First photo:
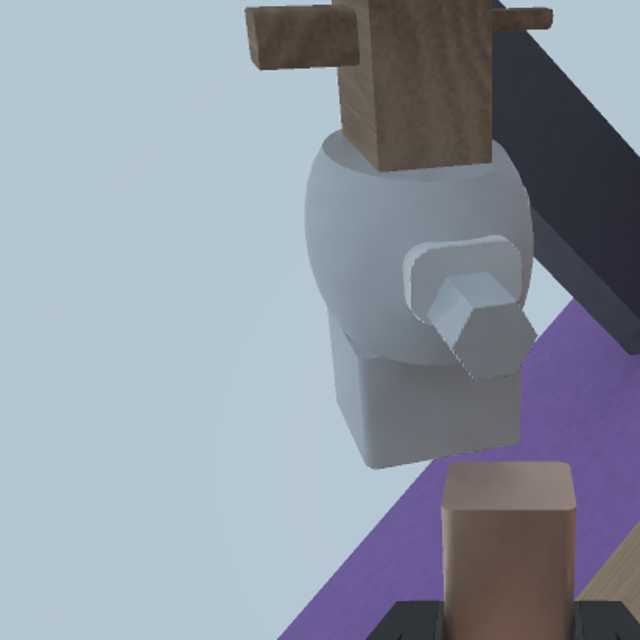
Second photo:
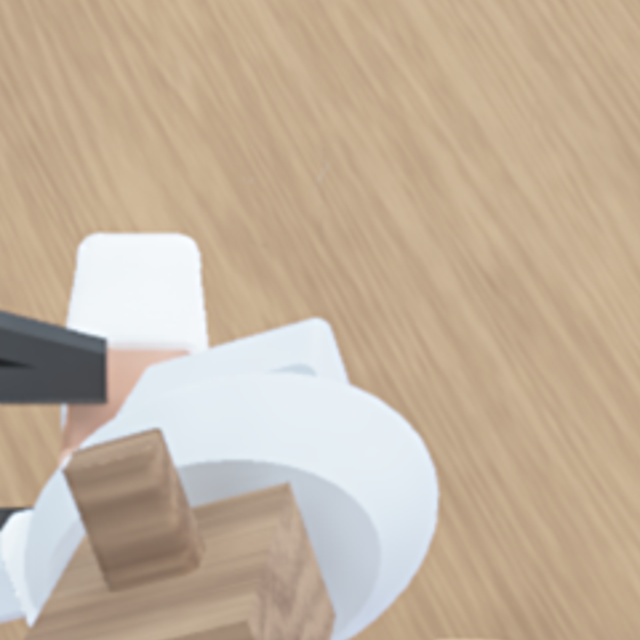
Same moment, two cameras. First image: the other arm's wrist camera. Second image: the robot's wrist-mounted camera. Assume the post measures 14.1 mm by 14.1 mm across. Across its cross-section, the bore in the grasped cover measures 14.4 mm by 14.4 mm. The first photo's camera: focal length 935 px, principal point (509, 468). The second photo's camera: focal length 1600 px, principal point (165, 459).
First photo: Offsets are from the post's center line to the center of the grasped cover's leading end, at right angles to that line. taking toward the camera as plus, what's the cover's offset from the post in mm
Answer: -12.8 mm
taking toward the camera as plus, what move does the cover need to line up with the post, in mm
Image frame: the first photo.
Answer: +12.8 mm
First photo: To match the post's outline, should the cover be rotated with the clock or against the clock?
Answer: with
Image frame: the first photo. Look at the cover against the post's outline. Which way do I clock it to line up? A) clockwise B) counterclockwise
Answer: A
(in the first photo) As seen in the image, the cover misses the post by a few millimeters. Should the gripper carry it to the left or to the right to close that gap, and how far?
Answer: To the right, 9.5 mm
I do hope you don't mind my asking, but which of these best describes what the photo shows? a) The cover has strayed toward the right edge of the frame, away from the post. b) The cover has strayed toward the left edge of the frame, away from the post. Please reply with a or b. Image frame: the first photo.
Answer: b
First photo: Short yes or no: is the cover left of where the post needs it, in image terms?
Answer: Yes
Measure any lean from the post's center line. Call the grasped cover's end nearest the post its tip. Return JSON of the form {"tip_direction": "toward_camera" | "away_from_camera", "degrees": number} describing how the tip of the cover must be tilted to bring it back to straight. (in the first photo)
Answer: {"tip_direction": "toward_camera", "degrees": 11}
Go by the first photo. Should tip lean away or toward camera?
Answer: toward
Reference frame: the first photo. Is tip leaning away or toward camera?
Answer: away
